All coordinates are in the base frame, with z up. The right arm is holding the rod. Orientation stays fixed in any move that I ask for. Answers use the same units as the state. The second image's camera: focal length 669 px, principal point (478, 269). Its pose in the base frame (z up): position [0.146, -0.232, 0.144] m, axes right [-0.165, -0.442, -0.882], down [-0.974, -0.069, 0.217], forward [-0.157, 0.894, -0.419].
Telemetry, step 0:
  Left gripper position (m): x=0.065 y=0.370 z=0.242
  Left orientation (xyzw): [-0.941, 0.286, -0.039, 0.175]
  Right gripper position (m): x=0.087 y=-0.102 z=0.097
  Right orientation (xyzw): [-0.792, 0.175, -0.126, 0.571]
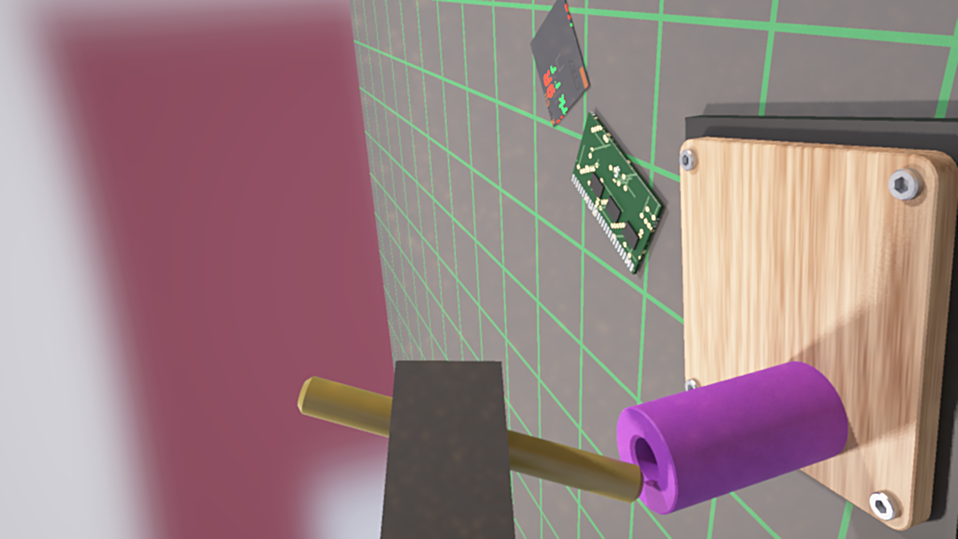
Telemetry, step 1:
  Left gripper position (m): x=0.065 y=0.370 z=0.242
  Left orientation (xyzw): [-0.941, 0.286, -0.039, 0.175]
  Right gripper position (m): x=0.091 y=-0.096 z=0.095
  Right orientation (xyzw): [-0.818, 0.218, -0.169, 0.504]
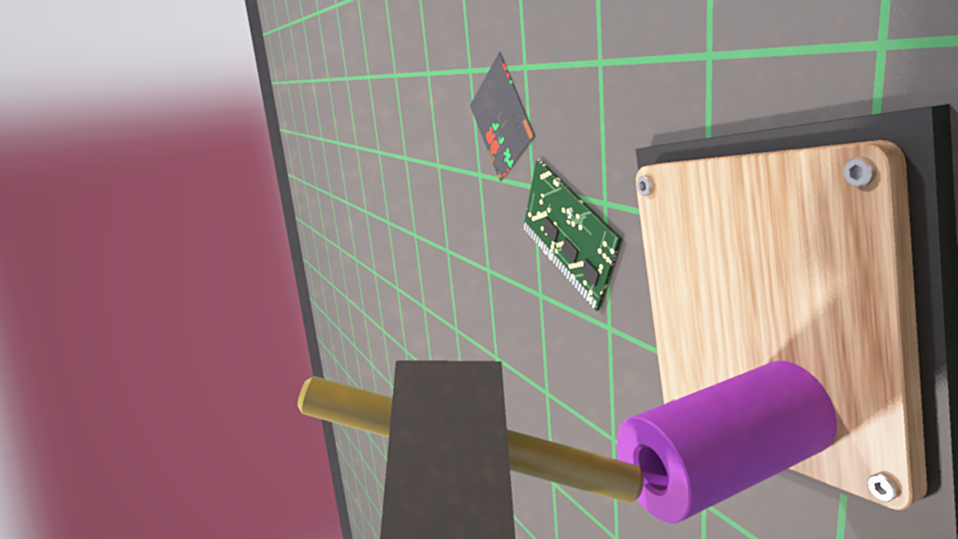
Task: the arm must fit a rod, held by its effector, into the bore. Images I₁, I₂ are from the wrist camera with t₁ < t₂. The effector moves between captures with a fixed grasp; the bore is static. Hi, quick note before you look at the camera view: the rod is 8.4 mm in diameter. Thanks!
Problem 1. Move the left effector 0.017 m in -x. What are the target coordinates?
x=0.048 y=0.370 z=0.242
